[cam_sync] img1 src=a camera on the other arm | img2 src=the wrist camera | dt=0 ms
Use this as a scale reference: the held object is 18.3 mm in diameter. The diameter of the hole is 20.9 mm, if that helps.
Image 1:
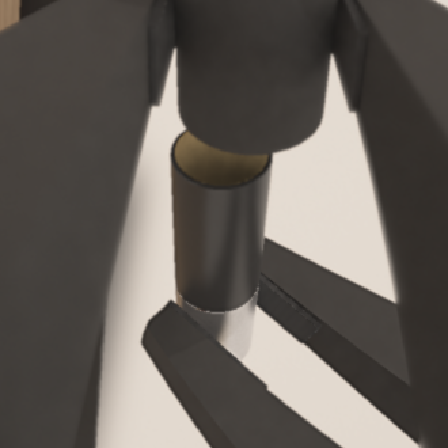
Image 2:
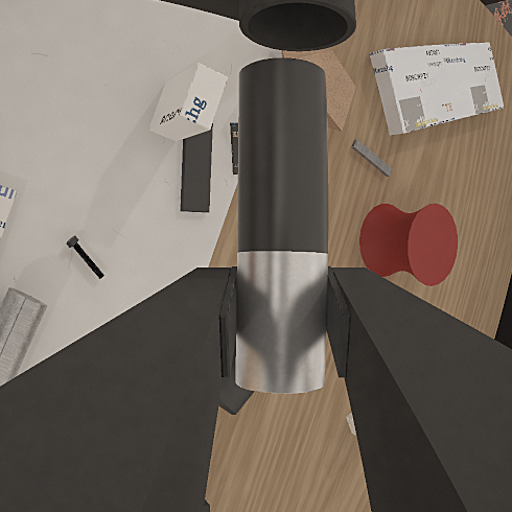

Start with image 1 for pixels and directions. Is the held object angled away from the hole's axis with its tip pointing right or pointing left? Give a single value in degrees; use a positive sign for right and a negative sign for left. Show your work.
Tip at (221, 151)
50 mm back along its center line: (215, 307)
If it were straight, that would be at (217, 309)
The difference has a component of 1.8 px left
At about 4.37 px/mm, that's 1.8 / 4.37 = 0.4 mm
Its tail end leans asin(0.4 / 50) = 0° that way
So: 0

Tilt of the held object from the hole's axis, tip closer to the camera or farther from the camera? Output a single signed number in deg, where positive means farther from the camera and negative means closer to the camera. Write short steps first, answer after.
Tip at (221, 151)
50 mm back along its center line: (215, 307)
If it were straight, that would be at (217, 309)
The difference has a component of 2.6 px farther from the camera
At about 3.52 px/mm, that's 2.6 / 3.52 = 0.7 mm
Its tail end leans asin(0.7 / 50) = 1° that way, so its tip points closer to the camera
So: -1

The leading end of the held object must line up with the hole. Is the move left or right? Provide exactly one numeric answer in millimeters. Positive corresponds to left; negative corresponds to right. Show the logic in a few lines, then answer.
Tip at (221, 151), hole at (250, 107)
Gap along the axis ≈ 9.7 mm
Pushed straight in, it lands at (222, 108)
Its miss has a component of 28.4 px left
Scale that way ≈ 5.97 px/mm
Offset = 28.4 / 5.97 = 4.8 mm
So: -4.8

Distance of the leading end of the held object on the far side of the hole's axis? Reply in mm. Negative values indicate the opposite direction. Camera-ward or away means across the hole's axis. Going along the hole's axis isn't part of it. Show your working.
Image 1: tip at (221, 151), hole at (250, 107)
Image 2: tip at (282, 74), hole at (297, 27)
Let g be the gap along the axis, d the offset away from image 1's camera, and s the offset to the right in image 1
s ≈ -4.8 mm
In image 1 it looks 8.0 mm out along the axis: 0.78 g - 0.62 d - 0.02 s = 8.0
In image 2 it looks 10.1 mm out along the axis: 0.87 g + 0.31 d - 0.37 s = 10.1
Solving: g = 9.7 mm, d = -0.5 mm
So: -0.5

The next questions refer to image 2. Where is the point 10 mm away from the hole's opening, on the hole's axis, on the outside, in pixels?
(298, 69)

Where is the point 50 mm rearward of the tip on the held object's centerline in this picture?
(281, 311)

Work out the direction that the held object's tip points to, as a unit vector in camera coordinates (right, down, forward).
[0.01, -1.00, -0.08]

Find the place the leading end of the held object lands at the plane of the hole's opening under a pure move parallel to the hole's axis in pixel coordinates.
(282, 34)

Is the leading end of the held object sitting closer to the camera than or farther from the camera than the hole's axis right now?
farther

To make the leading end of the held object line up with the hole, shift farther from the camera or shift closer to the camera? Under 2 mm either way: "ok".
closer
